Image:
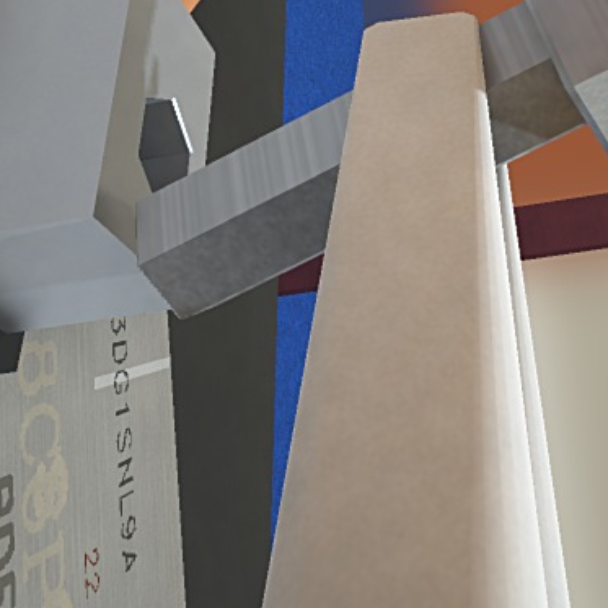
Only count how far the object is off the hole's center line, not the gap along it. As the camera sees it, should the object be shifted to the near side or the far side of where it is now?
the far side

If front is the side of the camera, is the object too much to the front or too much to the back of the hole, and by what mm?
Too much to the front, 17.2 mm.

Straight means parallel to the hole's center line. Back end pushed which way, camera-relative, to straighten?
Away from the camera.

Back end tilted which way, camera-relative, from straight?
Toward the camera.

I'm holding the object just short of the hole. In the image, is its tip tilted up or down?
Down

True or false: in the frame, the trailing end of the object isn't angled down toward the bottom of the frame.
True

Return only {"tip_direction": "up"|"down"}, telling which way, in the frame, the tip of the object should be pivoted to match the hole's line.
{"tip_direction": "up"}

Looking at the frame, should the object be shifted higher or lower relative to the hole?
Higher

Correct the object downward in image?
No

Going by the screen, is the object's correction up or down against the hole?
The correction is up on the screen.
